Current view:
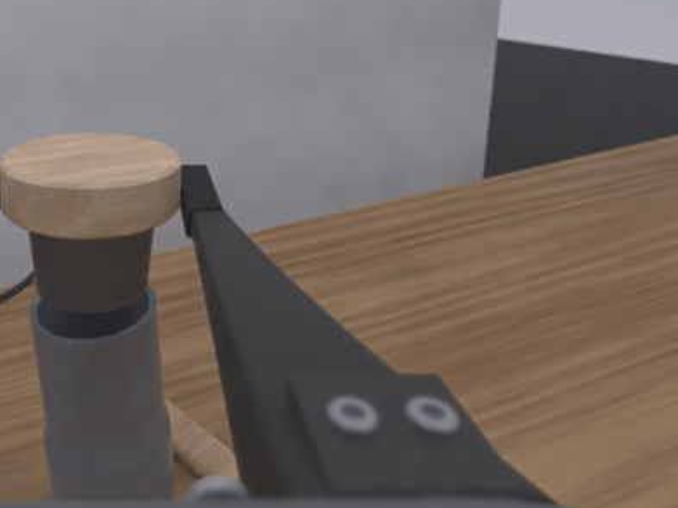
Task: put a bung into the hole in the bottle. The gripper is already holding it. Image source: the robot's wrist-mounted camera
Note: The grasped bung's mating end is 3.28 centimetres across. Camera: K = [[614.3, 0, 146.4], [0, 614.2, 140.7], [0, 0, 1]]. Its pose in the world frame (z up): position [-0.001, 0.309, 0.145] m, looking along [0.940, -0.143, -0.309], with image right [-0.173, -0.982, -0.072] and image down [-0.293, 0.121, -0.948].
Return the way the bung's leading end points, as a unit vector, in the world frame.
[-0.03, 0.09, -1.00]
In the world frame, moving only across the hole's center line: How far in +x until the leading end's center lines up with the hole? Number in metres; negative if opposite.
+0.012
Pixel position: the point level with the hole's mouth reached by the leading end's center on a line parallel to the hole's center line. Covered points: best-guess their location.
(97, 328)
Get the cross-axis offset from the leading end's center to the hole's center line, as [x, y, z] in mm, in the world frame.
[12.3, 0.0, 0.0]
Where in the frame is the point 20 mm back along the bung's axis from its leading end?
(91, 214)
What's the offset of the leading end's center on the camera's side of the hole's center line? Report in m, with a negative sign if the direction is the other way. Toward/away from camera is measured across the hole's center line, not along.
+0.012
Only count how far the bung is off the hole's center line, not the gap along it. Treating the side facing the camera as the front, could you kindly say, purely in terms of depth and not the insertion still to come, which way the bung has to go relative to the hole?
Toward the back
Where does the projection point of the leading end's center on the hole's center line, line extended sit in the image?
(88, 261)
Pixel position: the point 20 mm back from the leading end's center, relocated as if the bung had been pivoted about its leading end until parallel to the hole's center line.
(84, 216)
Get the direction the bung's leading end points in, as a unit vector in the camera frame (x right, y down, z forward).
[-0.01, 0.96, 0.26]
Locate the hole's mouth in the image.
(93, 304)
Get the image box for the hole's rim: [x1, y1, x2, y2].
[36, 274, 149, 339]
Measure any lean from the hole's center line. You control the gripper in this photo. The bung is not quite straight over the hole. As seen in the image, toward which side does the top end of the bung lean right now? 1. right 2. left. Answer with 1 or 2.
1
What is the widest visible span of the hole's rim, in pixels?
114 px
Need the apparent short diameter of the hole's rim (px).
63 px
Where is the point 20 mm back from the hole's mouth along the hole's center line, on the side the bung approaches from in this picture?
(86, 243)
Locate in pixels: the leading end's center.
(92, 283)
